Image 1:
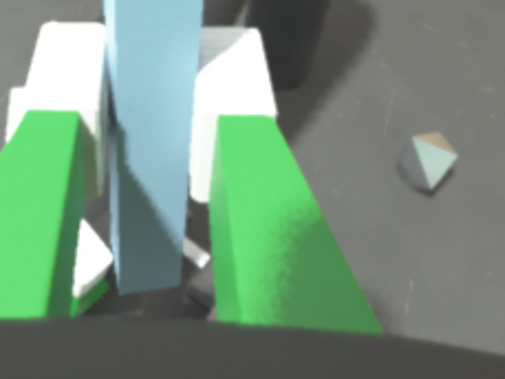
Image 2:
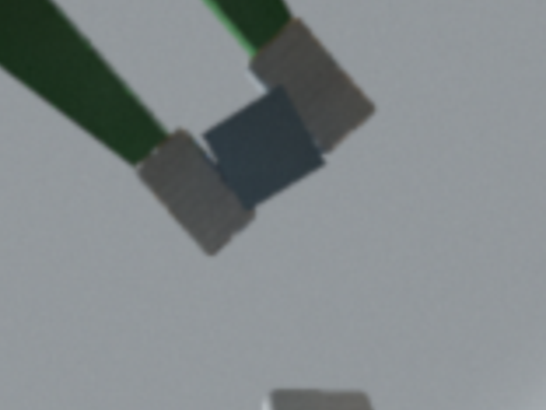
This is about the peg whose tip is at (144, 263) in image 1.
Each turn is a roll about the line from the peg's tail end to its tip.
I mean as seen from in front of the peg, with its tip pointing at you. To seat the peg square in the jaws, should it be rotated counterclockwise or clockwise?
counterclockwise
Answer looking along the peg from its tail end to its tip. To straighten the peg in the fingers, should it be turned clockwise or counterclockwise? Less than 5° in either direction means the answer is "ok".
clockwise
